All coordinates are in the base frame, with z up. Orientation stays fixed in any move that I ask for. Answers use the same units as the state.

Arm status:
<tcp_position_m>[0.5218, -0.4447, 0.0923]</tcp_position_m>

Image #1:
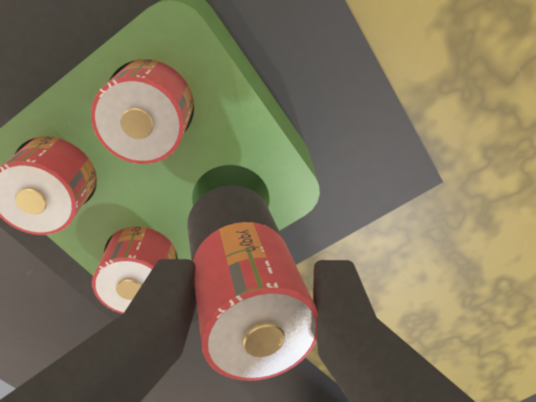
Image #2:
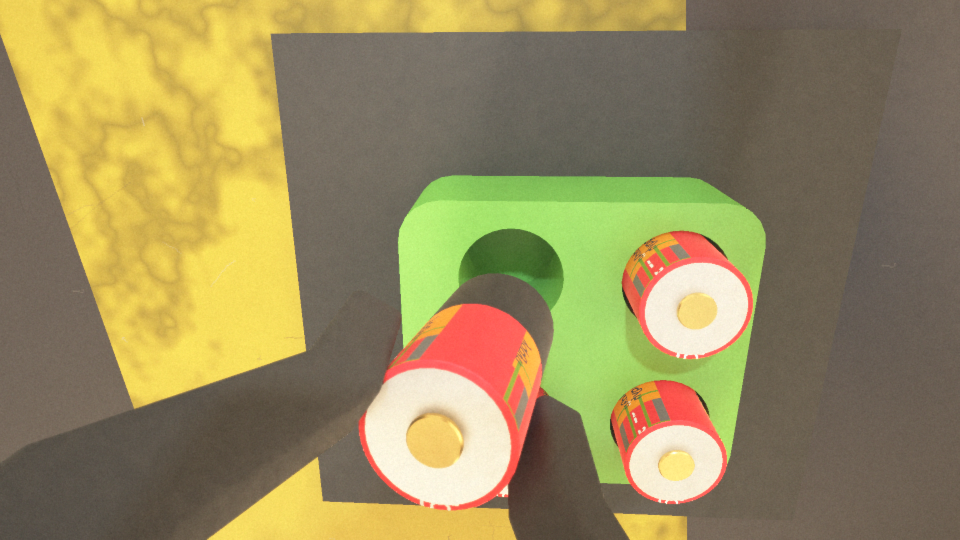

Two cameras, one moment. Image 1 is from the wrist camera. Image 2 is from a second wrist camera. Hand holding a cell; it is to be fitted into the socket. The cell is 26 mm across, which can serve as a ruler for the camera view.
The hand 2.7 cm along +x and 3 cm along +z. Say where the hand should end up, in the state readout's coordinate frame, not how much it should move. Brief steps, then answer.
Now at [0.5218, -0.4447, 0.0923]
Move by [0.0270, 0.0000, 0.0300]
x: 0.5218 + 0.0270 = 0.5488
y: -0.4447 + 0.0000 = -0.4447
z: 0.0923 + 0.0300 = 0.1223
Answer: [0.5488, -0.4447, 0.1223]
